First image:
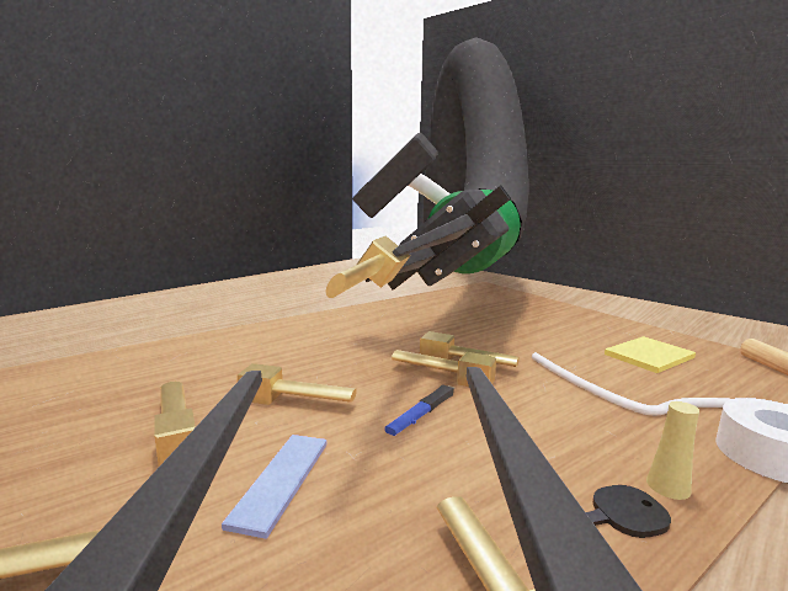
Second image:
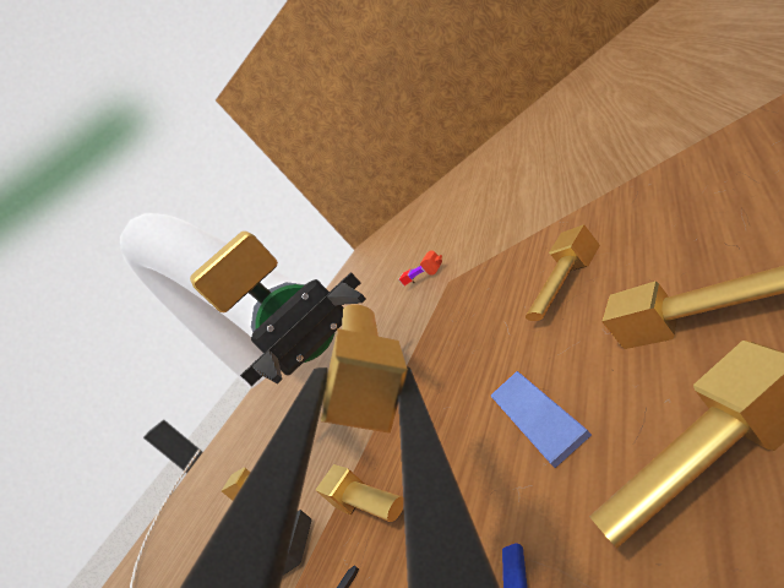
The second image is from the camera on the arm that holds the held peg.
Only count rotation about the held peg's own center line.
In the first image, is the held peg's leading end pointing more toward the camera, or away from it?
toward
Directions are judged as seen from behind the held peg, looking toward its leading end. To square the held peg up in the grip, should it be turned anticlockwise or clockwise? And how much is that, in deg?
anticlockwise, 14°
